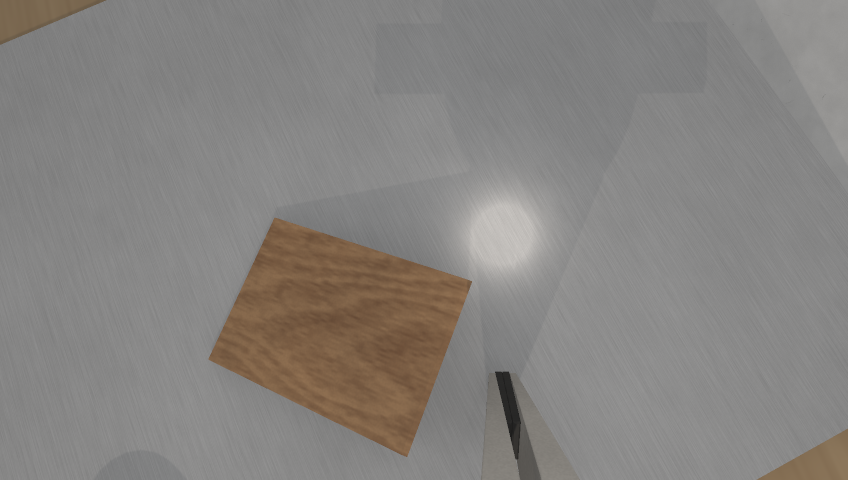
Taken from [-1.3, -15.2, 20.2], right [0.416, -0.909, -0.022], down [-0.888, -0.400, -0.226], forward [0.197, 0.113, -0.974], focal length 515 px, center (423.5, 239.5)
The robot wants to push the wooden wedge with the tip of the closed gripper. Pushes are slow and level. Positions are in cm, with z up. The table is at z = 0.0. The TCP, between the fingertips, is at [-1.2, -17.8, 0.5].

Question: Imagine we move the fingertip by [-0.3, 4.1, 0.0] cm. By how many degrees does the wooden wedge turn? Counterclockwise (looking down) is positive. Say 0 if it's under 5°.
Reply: 0

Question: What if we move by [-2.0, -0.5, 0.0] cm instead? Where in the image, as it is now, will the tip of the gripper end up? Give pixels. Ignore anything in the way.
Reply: [493, 447]
